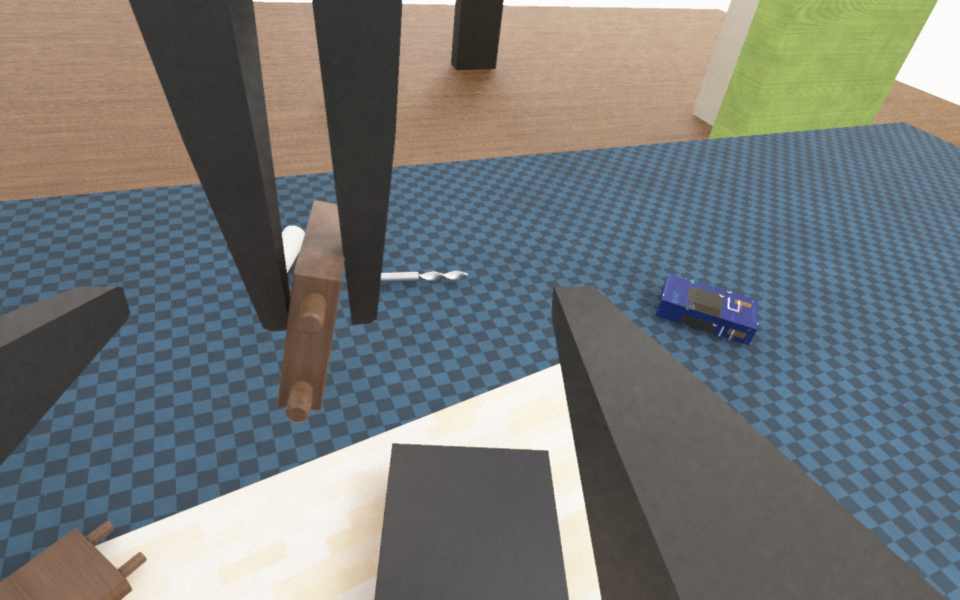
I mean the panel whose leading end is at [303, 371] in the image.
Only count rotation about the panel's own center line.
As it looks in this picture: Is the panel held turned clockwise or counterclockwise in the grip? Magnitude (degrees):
clockwise, 14°
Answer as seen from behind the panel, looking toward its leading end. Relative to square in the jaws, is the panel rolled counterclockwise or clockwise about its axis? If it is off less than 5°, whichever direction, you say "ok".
counterclockwise
